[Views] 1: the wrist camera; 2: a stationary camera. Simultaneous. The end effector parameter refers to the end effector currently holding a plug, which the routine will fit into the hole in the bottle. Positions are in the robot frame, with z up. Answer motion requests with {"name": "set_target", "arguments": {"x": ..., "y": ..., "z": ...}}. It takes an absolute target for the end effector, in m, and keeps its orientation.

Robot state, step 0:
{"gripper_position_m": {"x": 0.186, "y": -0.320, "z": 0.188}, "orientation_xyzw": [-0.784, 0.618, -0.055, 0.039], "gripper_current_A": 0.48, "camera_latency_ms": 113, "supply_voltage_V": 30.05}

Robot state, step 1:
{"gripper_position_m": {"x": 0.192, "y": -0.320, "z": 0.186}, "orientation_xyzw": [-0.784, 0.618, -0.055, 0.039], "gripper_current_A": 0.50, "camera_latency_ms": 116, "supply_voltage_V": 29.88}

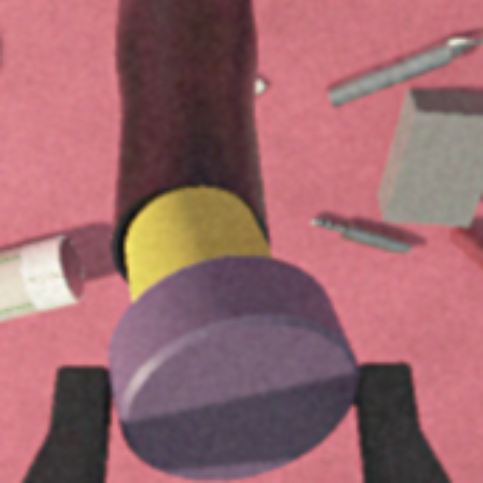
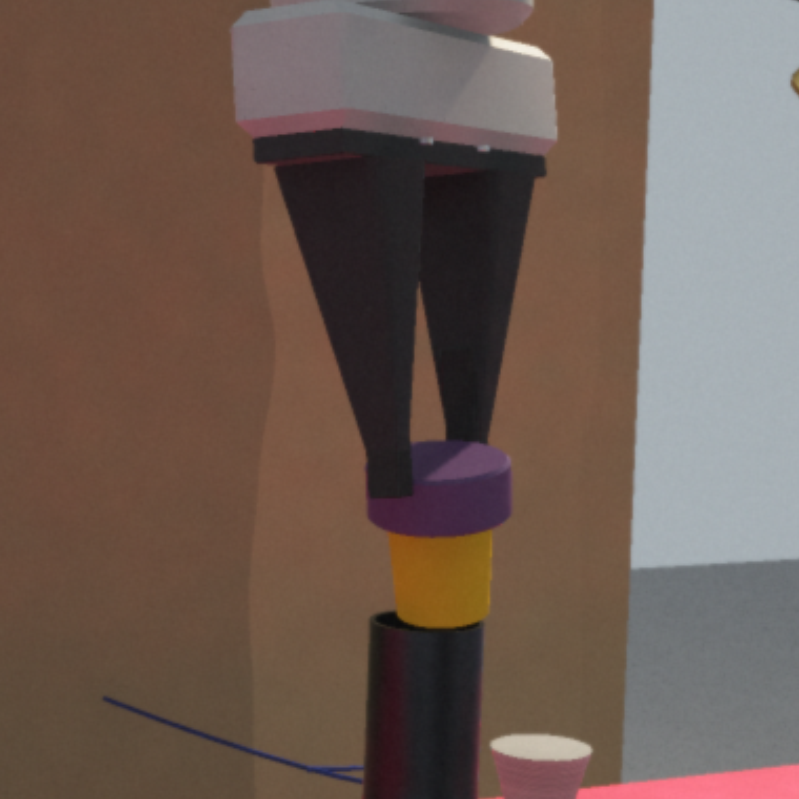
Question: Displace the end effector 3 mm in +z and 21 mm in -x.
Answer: {"name": "set_target", "arguments": {"x": 0.171, "y": -0.320, "z": 0.189}}
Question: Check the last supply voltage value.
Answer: 29.88 V
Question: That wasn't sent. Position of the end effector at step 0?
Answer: {"x": 0.186, "y": -0.320, "z": 0.188}
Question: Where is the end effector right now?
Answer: {"x": 0.192, "y": -0.320, "z": 0.186}
